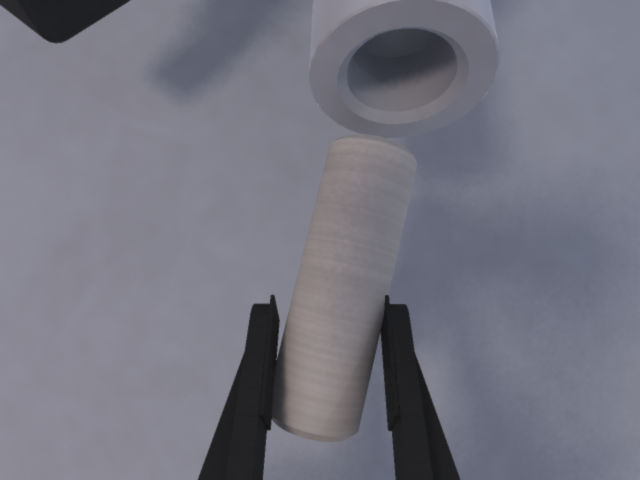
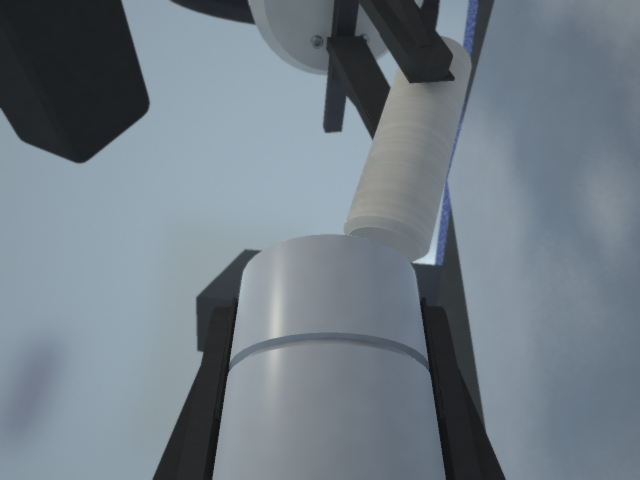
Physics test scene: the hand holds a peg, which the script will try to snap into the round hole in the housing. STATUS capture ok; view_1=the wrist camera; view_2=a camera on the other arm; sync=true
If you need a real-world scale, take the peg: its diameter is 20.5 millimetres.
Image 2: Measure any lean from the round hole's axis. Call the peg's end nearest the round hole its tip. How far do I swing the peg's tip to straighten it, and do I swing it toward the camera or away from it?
10°, toward the camera
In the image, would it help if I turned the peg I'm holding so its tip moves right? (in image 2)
Yes
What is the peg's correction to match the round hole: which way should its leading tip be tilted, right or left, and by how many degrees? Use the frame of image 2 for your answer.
Right, 18 degrees
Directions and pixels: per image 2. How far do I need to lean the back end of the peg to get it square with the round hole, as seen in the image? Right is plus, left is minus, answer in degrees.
-18°
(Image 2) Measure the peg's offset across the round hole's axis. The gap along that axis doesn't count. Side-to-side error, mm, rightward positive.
12.9 mm
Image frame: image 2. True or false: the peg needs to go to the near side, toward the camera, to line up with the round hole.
False
